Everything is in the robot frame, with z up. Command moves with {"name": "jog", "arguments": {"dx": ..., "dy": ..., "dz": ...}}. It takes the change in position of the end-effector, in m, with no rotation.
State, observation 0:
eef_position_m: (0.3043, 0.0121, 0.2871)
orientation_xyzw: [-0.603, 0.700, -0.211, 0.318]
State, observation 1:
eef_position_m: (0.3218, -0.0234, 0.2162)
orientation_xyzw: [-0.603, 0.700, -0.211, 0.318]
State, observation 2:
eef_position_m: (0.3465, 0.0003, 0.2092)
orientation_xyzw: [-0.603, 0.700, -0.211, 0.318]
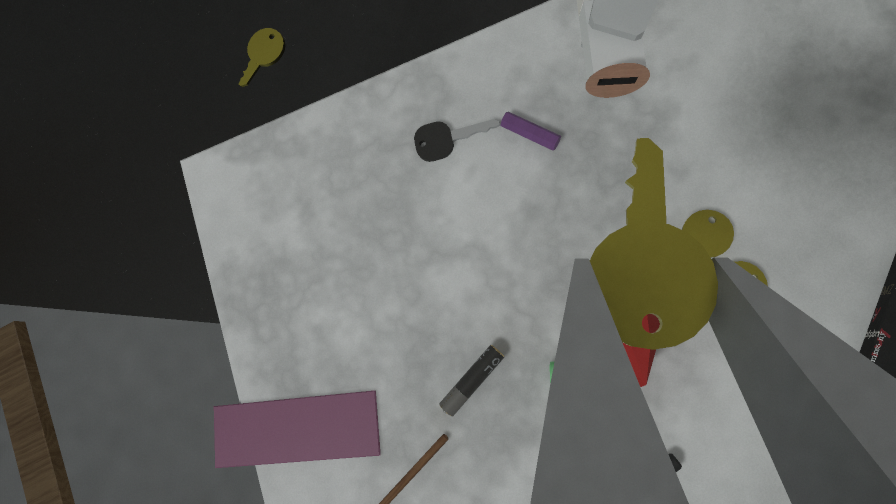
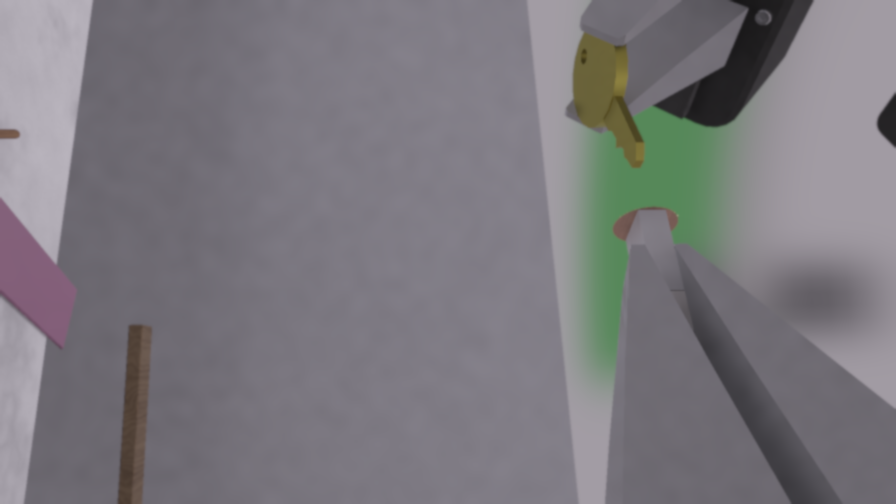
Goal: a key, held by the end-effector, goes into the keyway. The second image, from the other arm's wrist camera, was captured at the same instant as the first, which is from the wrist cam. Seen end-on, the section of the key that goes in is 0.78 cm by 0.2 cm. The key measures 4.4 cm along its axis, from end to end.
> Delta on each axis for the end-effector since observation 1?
(0.0247, 0.0237, -0.0070)
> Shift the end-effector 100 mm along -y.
{"name": "jog", "arguments": {"dx": 0.0000, "dy": -0.1000, "dz": 0.0000}}
